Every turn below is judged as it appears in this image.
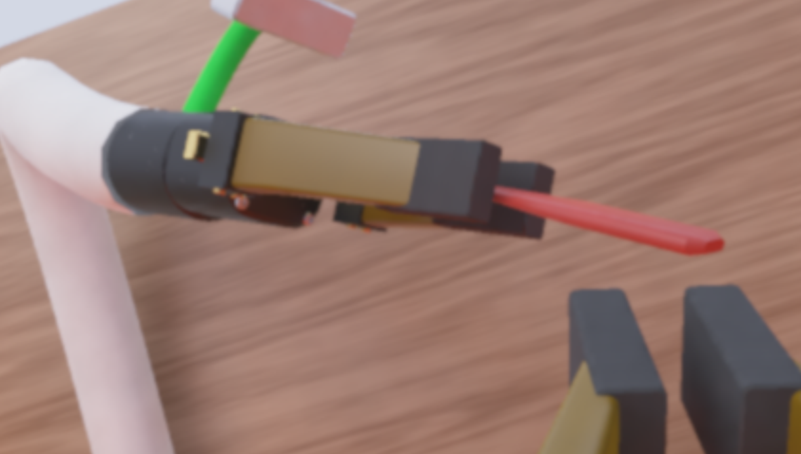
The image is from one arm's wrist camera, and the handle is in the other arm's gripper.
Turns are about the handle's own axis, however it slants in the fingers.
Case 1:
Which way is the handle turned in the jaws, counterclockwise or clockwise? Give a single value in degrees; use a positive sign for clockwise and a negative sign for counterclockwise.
-18.8

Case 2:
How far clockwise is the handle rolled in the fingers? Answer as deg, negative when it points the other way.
-18.8

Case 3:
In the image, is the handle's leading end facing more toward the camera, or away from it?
toward
